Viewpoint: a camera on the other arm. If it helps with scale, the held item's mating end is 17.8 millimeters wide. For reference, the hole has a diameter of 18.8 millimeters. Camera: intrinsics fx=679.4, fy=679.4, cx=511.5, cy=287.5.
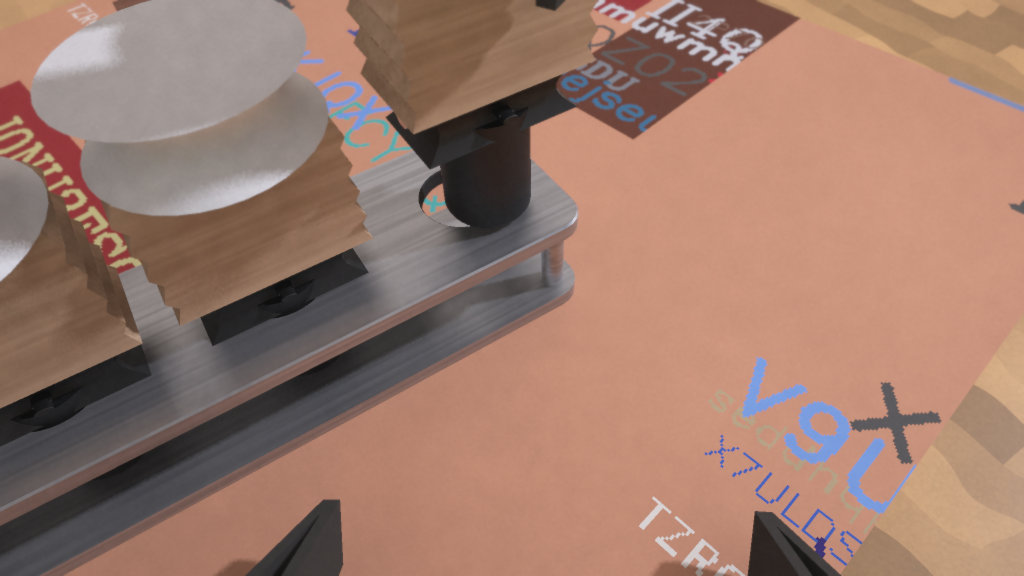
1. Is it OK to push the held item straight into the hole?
Not yet. Move the held item 4.9 mm to the left and 3.5 mm further from the camera. Then slide it straight in.

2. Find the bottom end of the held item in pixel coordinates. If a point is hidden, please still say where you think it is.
[488, 198]

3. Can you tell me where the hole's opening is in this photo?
[463, 194]

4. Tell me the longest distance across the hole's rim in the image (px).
89 px

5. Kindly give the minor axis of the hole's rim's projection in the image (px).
60 px

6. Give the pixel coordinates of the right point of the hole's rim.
[507, 189]

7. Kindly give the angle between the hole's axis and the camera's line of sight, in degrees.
47°

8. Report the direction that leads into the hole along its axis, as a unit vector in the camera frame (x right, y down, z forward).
[0.04, 0.63, 0.78]

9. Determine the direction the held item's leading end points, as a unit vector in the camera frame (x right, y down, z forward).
[0.03, 0.63, 0.78]

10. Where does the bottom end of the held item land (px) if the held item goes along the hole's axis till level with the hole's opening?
[488, 203]
